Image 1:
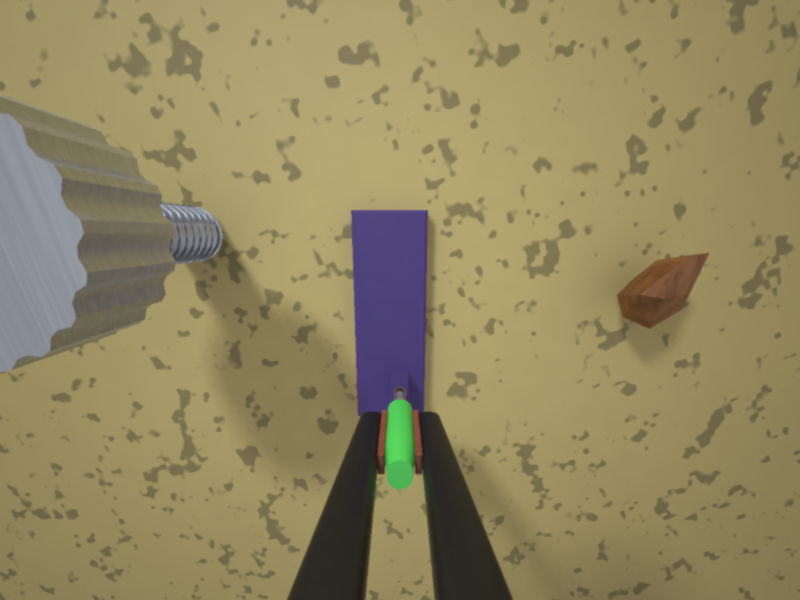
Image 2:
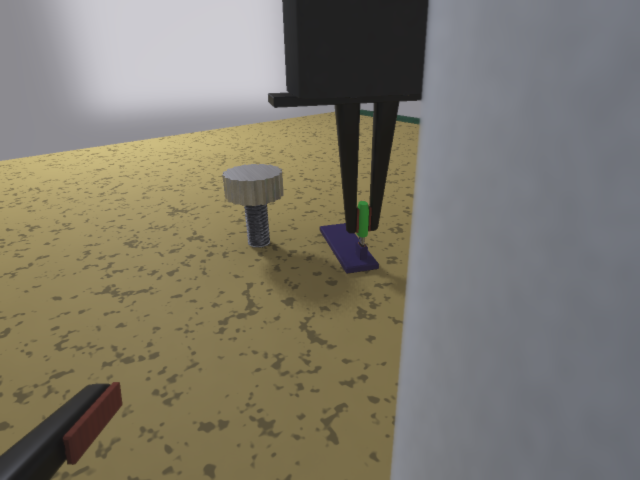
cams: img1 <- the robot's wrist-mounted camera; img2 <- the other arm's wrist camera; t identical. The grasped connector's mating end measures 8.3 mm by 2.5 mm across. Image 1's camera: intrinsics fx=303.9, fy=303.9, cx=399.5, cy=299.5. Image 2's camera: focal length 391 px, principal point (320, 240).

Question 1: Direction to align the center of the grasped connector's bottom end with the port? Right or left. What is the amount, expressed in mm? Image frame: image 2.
0.0 mm
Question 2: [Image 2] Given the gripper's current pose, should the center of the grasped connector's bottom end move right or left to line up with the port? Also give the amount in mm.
0.0 mm
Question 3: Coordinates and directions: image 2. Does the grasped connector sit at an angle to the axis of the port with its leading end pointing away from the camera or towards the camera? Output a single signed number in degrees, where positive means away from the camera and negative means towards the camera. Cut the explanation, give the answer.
0
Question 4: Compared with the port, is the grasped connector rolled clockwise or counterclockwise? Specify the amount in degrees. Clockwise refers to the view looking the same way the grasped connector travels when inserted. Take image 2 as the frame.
0 degrees
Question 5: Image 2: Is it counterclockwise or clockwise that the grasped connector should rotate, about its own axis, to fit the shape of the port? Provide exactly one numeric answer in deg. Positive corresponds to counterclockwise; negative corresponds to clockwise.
0
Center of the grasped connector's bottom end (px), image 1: (399, 401)
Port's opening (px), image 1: (399, 399)
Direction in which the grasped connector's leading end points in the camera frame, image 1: [0.00, -0.21, 0.98]
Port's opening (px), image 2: (361, 244)
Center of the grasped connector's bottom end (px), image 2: (361, 242)
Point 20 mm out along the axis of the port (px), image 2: (362, 220)
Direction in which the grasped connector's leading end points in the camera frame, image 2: [0.01, 0.89, 0.45]
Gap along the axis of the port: 1.5 mm
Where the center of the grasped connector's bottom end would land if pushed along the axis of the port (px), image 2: (361, 244)
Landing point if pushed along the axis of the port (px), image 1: (399, 399)
